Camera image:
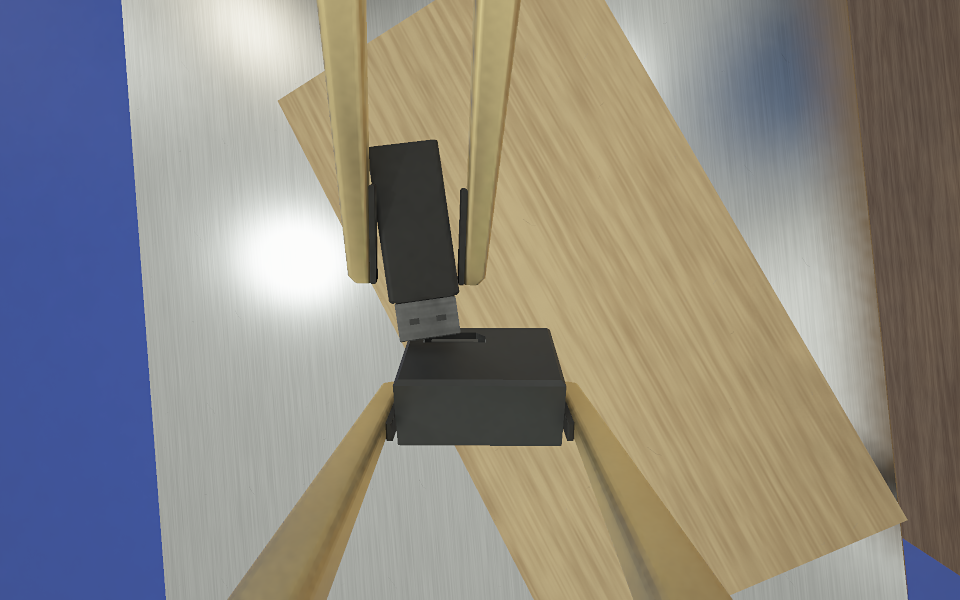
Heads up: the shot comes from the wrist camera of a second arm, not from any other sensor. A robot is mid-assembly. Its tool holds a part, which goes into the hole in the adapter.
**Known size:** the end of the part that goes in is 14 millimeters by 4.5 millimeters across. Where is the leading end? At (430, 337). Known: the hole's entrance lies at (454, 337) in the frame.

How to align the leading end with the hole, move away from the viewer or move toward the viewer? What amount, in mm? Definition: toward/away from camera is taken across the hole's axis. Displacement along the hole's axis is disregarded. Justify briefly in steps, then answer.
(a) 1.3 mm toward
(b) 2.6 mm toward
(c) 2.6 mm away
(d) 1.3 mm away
Leading end at (430, 337), hole at (454, 337)
Gap along the axis ≈ 1.7 mm
Pushed straight in, it lands at (431, 343)
Its miss has a component of 5.0 px toward the viewer
Scale that way ≈ 1.94 px/mm
Offset = 5.0 / 1.94 = 2.6 mm
Answer: c

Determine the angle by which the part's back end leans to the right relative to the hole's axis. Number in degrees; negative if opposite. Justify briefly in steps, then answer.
Leading end at (430, 337)
30 mm back along its center line: (412, 209)
If it were straight, that would be at (424, 209)
The difference has a component of 14.5 px to the left
At about 4.56 px/mm, that's 14.5 / 4.56 = 3.2 mm
Its back end leans asin(3.2 / 30) = 6° that way, so its leading end points to the right
Answer: -6

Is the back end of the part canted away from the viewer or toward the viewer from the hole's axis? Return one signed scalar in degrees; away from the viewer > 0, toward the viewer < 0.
+22

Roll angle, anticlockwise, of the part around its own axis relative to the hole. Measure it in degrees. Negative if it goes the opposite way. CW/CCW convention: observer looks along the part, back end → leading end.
+7
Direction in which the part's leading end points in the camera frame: [0.14, 0.99, 0.03]
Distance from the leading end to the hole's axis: 6.2 mm
